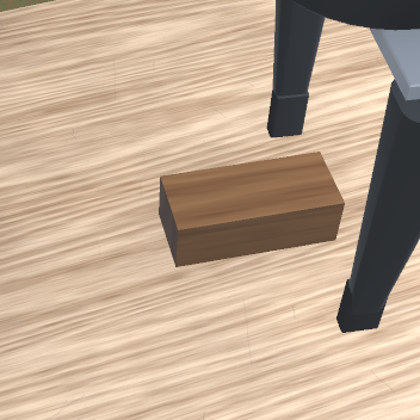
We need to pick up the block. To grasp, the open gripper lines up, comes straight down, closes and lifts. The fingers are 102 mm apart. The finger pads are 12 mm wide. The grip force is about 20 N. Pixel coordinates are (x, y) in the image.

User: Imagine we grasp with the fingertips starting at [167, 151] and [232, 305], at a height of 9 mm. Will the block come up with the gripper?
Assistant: Yes
